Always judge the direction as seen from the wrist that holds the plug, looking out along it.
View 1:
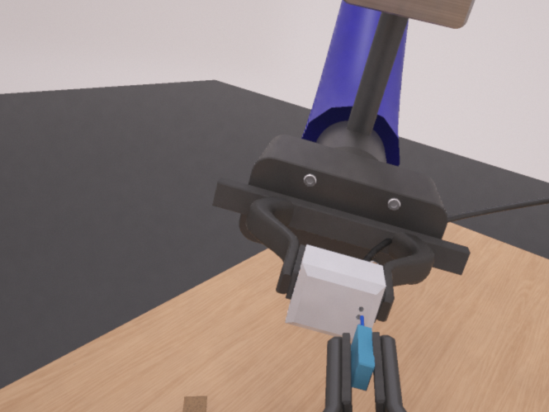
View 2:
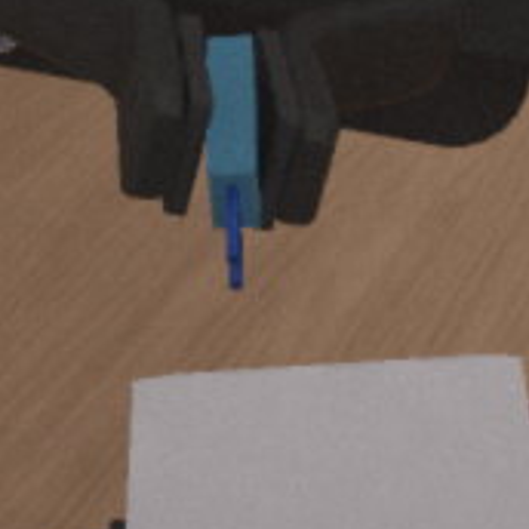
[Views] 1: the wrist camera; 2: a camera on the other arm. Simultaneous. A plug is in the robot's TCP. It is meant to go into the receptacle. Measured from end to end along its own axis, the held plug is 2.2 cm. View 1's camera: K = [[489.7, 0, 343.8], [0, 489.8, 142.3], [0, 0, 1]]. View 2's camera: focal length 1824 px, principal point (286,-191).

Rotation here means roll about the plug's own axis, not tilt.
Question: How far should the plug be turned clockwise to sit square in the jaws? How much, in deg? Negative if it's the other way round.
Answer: -19
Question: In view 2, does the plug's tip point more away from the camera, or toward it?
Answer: Toward
